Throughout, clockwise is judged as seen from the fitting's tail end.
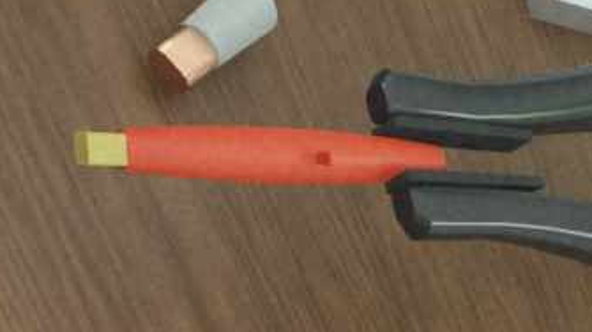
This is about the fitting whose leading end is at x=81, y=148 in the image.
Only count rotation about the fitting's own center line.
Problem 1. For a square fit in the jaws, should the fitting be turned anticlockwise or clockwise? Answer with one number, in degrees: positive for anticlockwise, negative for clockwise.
-24

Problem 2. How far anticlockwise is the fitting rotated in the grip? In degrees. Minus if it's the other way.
24
